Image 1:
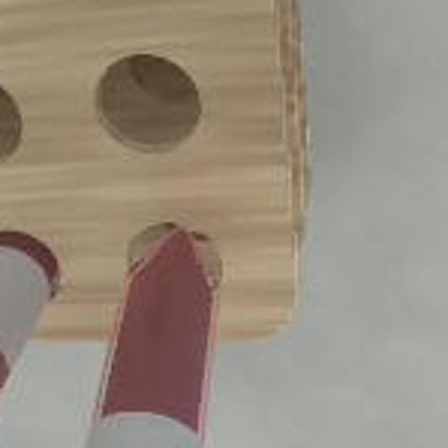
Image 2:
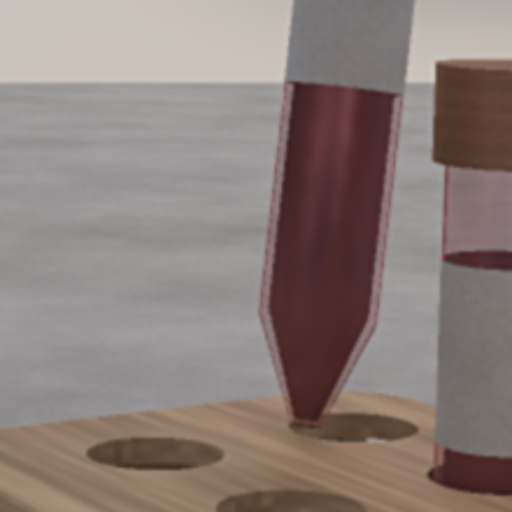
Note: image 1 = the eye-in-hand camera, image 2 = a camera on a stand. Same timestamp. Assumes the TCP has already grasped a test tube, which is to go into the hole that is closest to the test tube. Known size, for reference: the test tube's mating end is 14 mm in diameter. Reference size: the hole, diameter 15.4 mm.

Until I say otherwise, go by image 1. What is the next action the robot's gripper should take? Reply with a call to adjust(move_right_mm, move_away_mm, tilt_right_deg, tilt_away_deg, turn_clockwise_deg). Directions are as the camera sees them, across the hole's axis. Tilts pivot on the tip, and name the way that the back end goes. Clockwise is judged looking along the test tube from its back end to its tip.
adjust(0.5, 5.8, -6, -6, 0)
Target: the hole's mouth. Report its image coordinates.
(174, 264)
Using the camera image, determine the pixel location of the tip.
(181, 235)
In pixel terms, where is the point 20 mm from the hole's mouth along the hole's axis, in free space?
(146, 344)
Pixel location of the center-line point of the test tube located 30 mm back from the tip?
(155, 387)
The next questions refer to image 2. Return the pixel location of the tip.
(305, 425)
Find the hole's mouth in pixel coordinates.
(353, 427)
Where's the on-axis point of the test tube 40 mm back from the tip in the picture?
(344, 84)
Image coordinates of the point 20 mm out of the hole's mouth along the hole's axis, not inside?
(358, 259)
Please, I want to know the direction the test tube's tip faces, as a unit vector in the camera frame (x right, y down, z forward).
[-0.11, 0.99, 0.05]
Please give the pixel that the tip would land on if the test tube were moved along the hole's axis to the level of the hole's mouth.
(305, 428)
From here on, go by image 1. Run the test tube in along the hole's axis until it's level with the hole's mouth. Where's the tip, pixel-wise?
(181, 234)
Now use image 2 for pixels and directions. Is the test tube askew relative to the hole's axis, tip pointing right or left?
left
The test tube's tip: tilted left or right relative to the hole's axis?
left
